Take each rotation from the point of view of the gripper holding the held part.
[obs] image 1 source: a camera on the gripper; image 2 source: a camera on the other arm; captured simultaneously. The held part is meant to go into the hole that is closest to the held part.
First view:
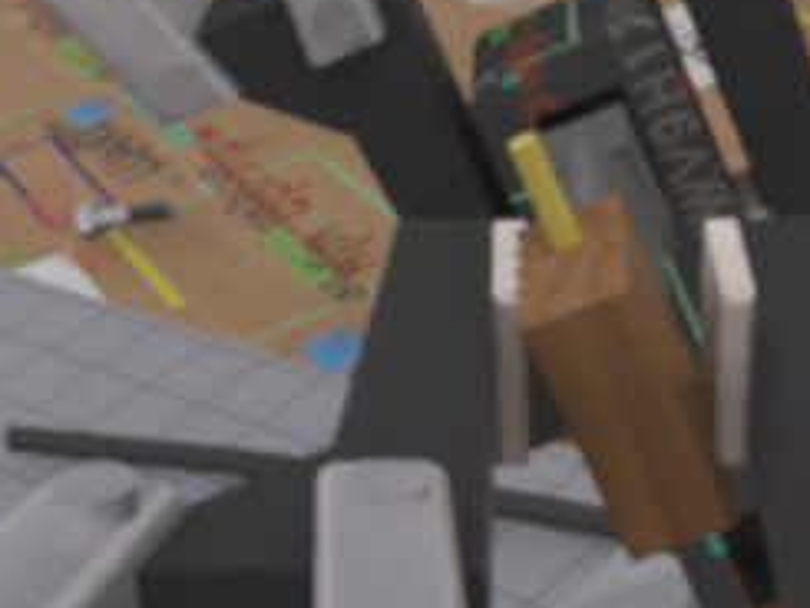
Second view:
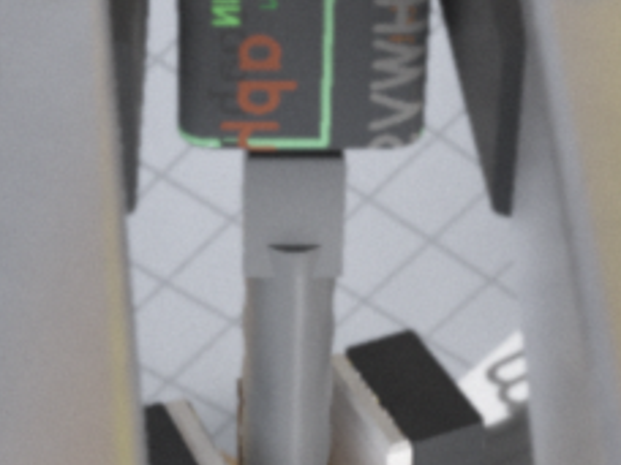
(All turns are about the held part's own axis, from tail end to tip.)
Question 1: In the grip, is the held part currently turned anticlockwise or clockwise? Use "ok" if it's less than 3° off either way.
anticlockwise
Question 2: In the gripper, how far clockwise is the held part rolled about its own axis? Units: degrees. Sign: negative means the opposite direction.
-23
